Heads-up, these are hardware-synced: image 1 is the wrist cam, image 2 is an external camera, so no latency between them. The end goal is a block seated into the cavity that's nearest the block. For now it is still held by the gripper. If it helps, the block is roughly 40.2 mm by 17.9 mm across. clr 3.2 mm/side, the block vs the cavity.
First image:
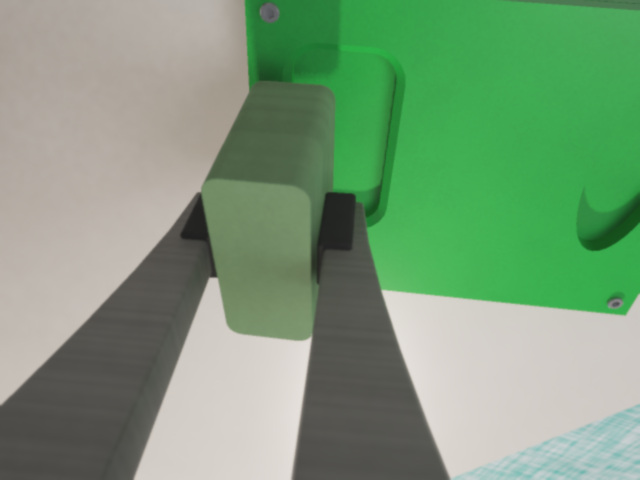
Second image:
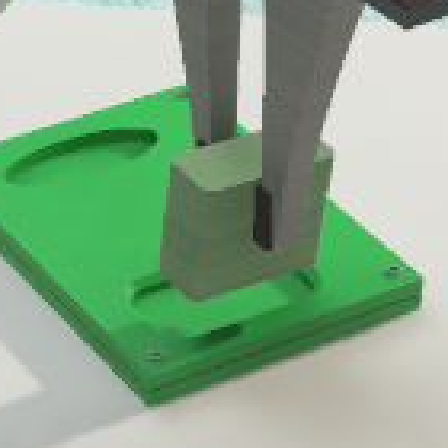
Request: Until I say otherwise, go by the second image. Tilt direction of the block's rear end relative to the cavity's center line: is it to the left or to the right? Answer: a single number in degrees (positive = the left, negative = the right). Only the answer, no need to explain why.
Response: -4

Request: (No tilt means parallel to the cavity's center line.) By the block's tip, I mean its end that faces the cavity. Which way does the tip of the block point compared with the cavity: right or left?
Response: Left

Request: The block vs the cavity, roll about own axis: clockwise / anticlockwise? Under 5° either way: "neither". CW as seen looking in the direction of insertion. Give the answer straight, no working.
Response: neither

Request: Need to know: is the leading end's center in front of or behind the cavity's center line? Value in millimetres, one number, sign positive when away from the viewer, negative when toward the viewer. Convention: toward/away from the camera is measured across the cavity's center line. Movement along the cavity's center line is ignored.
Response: -8.7

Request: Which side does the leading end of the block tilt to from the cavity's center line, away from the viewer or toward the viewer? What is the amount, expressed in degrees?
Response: 1° toward

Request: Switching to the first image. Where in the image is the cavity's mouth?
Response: x=338, y=147

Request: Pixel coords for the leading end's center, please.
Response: x=295, y=165

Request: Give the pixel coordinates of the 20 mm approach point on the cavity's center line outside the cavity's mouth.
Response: x=331, y=192

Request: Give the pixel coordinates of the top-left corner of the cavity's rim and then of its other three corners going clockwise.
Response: x=291, y=49, x=400, y=58, x=376, y=225, x=290, y=217

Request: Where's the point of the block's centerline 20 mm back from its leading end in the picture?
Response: x=277, y=222

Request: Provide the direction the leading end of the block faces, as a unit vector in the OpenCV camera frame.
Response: [0.14, -0.68, 0.72]

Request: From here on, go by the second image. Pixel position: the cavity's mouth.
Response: x=222, y=287

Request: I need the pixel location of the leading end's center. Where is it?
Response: x=237, y=265

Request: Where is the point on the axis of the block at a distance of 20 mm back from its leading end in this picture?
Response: x=246, y=201

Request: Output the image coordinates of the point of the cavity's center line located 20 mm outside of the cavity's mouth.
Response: x=226, y=225

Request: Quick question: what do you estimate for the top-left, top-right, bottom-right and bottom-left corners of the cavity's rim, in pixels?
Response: x=121, y=289, x=270, y=238, x=323, y=285, x=172, y=338

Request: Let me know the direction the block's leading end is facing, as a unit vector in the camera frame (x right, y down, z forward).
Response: [-0.03, 0.84, 0.55]

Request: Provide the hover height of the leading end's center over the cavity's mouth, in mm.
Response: 13.9

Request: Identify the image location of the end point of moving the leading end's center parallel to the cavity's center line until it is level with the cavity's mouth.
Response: x=235, y=308

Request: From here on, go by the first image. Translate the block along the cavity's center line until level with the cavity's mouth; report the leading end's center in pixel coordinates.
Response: x=303, y=136

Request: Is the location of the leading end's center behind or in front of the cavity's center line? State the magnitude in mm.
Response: 0.9 mm in front
